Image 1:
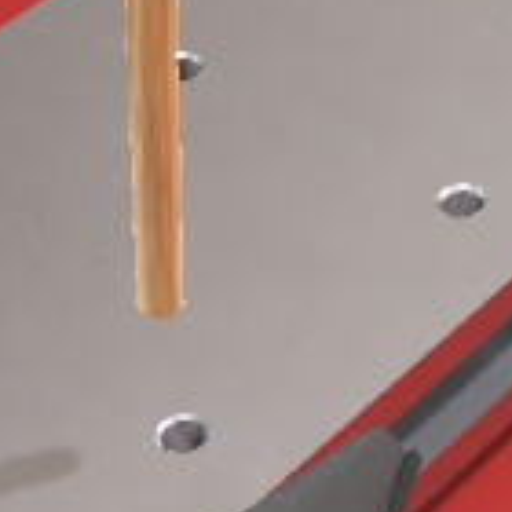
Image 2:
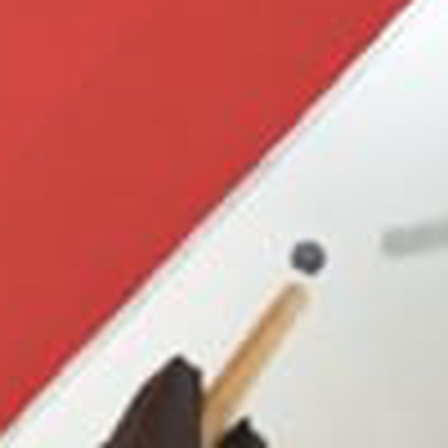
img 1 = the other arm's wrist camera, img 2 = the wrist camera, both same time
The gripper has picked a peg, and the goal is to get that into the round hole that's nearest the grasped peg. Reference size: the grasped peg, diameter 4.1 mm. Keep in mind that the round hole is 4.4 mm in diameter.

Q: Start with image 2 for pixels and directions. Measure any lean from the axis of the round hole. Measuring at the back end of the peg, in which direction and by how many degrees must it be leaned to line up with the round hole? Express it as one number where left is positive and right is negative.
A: -8.2°
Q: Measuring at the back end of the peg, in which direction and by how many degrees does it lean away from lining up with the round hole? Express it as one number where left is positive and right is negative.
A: +8.2°
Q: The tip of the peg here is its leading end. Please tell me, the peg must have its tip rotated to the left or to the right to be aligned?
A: To the left.
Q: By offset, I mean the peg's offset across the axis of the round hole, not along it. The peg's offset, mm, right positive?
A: -1 mm
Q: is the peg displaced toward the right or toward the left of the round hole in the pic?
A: toward the left
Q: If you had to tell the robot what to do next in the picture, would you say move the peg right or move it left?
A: I'd say move it right.
